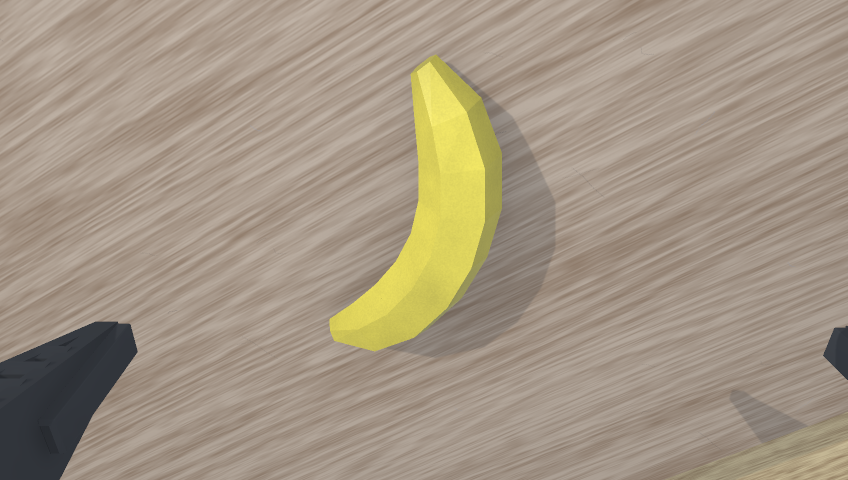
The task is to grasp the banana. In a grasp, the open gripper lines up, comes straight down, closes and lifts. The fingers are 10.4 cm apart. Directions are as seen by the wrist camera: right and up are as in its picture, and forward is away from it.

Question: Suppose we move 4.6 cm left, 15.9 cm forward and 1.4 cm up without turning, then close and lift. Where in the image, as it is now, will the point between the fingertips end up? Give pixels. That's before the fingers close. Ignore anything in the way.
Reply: (337, 242)

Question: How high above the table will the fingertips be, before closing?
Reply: 1.6 cm

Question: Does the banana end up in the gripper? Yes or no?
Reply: No

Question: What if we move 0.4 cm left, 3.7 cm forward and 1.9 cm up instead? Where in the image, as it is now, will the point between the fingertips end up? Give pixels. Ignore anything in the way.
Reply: (448, 221)

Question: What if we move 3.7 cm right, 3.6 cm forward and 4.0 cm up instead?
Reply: (638, 121)

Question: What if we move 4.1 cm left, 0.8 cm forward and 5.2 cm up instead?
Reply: (229, 14)

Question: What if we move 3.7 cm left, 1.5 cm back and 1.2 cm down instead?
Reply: (195, 459)

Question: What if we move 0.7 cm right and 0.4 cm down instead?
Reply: (532, 365)
